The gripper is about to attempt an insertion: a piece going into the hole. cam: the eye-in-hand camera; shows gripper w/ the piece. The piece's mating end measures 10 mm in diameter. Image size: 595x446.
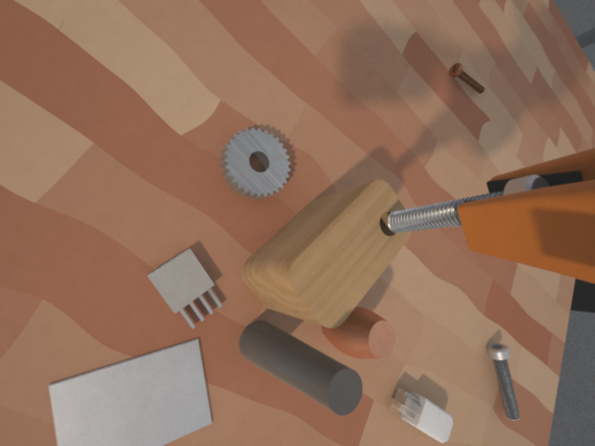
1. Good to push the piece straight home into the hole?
Yes. It's lined up and straight, so slide it straight in.
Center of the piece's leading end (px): (394, 222)
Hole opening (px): (389, 223)
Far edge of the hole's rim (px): (397, 222)
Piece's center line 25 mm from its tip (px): (443, 214)
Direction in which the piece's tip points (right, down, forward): [-0.48, 0.11, 0.87]
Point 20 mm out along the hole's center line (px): (425, 218)
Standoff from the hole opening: 0.4 cm
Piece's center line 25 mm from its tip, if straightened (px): (443, 215)
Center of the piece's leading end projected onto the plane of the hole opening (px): (388, 223)
